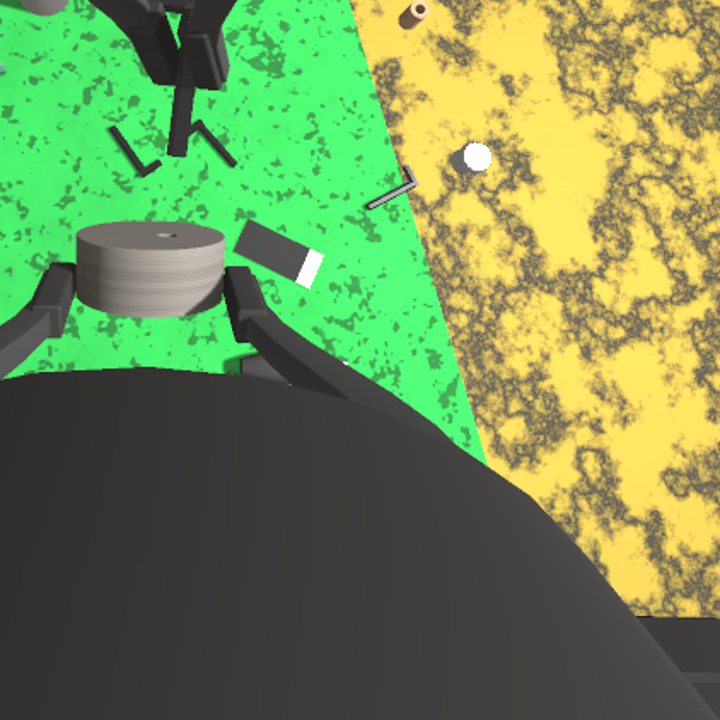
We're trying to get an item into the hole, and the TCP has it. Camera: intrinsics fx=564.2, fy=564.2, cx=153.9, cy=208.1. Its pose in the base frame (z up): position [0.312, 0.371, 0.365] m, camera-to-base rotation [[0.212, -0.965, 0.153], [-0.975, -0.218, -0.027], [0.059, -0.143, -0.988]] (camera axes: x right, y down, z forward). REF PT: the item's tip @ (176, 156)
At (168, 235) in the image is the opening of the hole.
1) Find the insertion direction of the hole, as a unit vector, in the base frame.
[-0.93, -0.20, -0.29]
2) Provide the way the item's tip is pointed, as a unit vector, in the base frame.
[-0.95, -0.10, -0.30]
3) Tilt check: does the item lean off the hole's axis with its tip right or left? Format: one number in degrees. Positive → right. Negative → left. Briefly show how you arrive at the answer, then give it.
Tip at (176, 156)
20 mm back along its center line: (186, 76)
If it were straight, that would be at (178, 76)
The difference has a component of 7.9 px right
At about 4.01 px/mm, that's 7.9 / 4.01 = 2.0 mm
Its tail end leans asin(2.0 / 20) = 6° that way, so its tip points left
=> -6
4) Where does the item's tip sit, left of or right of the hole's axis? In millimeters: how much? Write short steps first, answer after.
Tip at (176, 156), hole at (168, 235)
Gap along the axis ≈ 20.1 mm
Pushed straight in, it lands at (174, 233)
Its miss has a component of 6.2 px right
Scale that way ≈ 3.87 px/mm
Offset = 6.2 / 3.87 = 1.6 mm
=> right, 1.6 mm
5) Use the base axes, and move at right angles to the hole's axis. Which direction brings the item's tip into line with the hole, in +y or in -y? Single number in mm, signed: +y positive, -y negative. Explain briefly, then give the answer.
Move right ≈ -1.6 mm, along [0.18, -0.98, 0.09]
Move away from the camera ≈ -2.2 mm, along [0.31, -0.03, -0.95]
y: -1.6 × -0.98 + -2.2 × -0.03 = 1.6 mm
=> 1.6
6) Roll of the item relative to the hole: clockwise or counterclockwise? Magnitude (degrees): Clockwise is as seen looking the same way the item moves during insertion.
Can't tell exactly from this view: probably between 21 degrees clockwise and 19 degrees counterclockwise. I'd look again from closer, or from another side.
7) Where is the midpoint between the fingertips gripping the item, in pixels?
(189, 73)
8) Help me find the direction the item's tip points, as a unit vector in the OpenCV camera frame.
[-0.12, 0.98, 0.15]
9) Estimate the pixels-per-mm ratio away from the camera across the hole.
0.8
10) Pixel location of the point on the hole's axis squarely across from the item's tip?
(170, 156)
